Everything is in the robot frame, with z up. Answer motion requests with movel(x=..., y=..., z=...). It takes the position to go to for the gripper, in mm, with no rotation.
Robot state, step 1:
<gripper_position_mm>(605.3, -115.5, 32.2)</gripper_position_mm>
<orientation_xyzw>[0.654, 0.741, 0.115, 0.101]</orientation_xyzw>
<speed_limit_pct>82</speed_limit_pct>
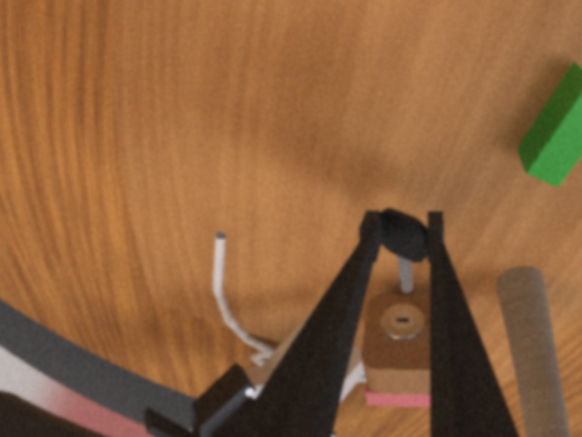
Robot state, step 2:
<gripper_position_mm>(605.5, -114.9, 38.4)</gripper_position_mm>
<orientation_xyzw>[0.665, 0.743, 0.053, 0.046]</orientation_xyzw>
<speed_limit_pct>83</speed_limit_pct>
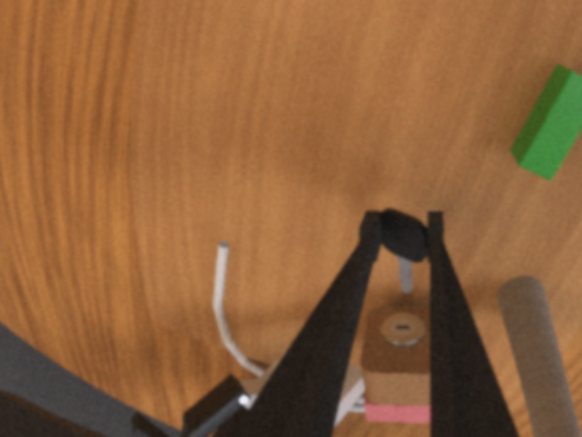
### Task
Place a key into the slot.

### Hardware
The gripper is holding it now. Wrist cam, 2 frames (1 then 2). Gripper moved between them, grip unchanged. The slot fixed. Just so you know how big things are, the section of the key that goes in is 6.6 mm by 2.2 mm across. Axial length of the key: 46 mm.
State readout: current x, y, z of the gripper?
(605.5, -114.9, 38.4)

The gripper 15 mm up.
movel(x=605.5, y=-114.9, z=53.4)

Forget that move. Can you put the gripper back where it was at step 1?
movel(x=605.3, y=-115.5, z=32.2)

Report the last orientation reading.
[0.665, 0.743, 0.053, 0.046]
